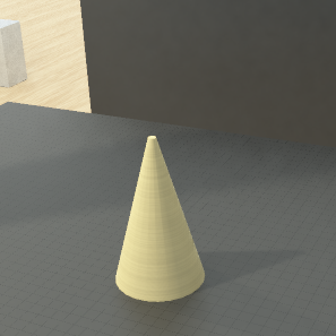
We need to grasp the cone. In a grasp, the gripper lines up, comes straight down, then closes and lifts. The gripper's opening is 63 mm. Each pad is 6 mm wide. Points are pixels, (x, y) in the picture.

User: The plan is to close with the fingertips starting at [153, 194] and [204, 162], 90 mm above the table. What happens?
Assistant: The fingers miss it, and close on air.
